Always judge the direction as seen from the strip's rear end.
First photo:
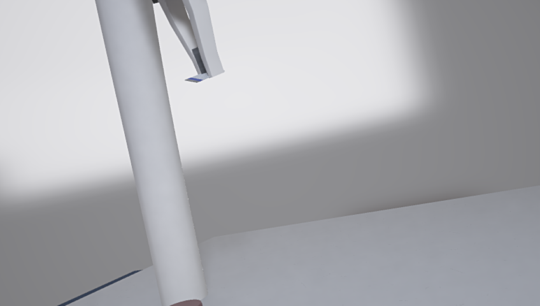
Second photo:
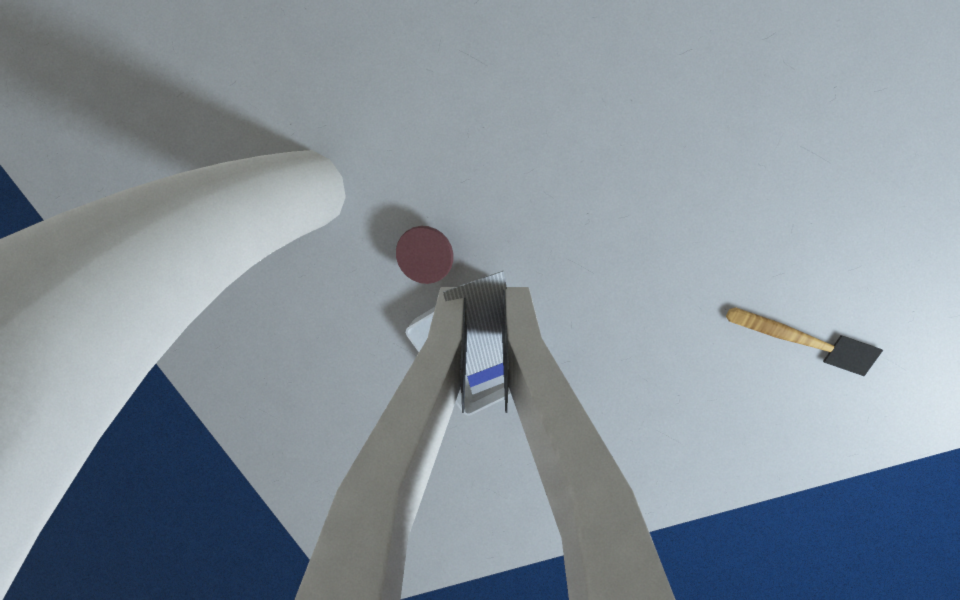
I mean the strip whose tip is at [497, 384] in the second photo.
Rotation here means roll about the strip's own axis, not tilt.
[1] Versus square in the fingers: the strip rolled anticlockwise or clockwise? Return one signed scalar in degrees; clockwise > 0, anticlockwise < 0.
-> -19

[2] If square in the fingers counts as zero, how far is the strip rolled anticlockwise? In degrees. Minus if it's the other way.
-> 19
